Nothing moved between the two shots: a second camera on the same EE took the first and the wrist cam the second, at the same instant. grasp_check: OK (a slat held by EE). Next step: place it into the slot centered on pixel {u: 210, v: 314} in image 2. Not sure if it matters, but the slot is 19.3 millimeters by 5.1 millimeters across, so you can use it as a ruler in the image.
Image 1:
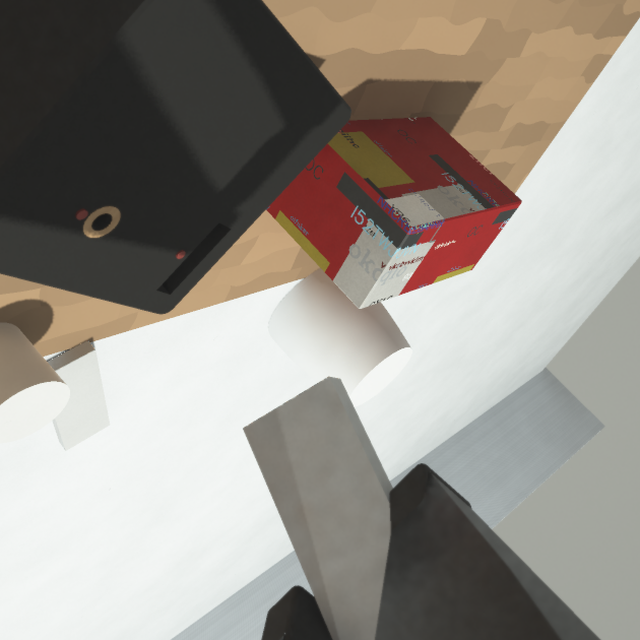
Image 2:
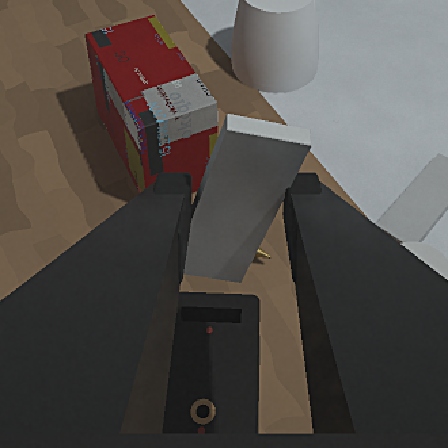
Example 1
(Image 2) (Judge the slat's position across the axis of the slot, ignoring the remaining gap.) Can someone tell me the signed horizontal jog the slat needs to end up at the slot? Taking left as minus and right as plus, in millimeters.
+0.6 mm
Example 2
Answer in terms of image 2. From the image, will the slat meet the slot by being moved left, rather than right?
No
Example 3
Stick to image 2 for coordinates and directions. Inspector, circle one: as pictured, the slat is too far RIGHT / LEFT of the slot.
Left
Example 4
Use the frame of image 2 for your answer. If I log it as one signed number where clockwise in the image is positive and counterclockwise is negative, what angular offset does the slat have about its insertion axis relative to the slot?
-2.5°
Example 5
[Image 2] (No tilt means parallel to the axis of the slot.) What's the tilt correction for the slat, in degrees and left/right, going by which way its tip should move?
15.0° right
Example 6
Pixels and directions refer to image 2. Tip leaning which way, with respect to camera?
Away from the camera.
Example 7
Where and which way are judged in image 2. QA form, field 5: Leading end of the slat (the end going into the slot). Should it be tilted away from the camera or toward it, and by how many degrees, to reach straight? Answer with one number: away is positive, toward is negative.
-4.0°
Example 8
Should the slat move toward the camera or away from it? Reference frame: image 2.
away
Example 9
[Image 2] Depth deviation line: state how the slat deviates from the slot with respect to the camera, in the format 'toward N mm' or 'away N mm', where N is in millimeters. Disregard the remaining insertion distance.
toward 11.5 mm
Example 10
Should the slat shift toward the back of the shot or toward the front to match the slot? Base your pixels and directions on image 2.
Toward the back
